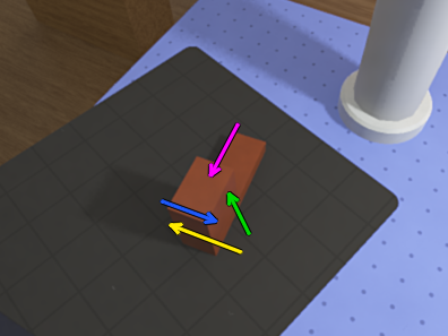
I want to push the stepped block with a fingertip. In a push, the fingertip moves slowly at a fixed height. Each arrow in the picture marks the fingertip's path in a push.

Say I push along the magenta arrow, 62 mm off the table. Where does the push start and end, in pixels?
From (237, 124) to (210, 175)

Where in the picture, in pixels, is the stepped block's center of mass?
(214, 198)

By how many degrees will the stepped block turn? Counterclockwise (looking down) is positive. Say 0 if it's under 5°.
0
